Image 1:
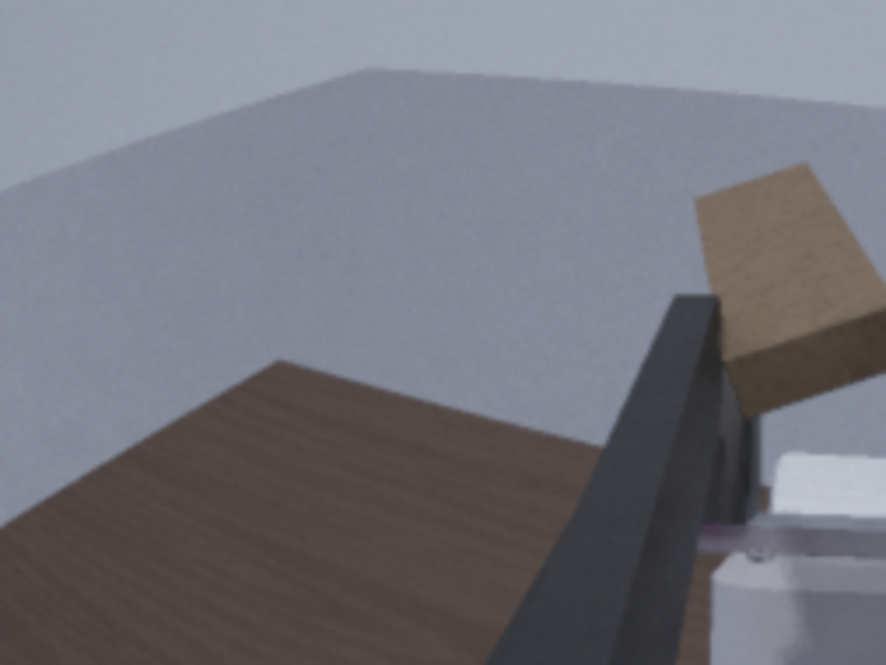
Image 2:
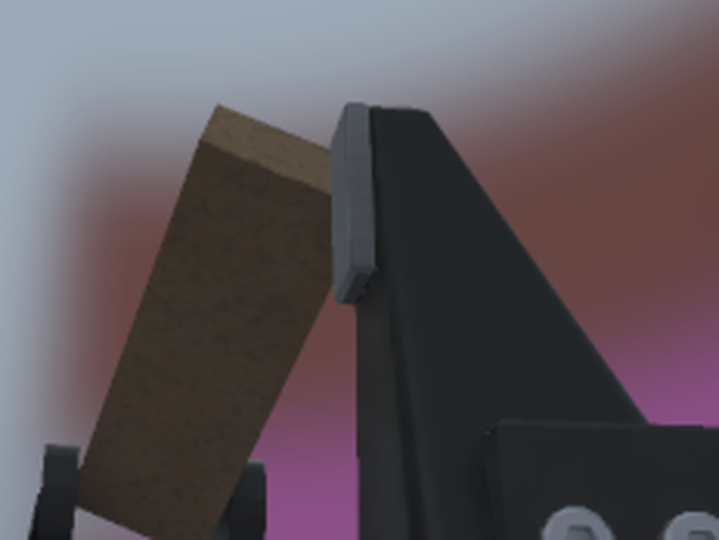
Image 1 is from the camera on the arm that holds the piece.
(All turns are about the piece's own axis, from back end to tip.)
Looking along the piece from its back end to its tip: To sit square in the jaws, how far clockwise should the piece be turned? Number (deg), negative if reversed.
16.7
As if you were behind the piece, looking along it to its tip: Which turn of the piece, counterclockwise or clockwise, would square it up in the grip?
clockwise
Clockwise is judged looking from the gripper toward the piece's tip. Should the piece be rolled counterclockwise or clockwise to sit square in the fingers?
clockwise
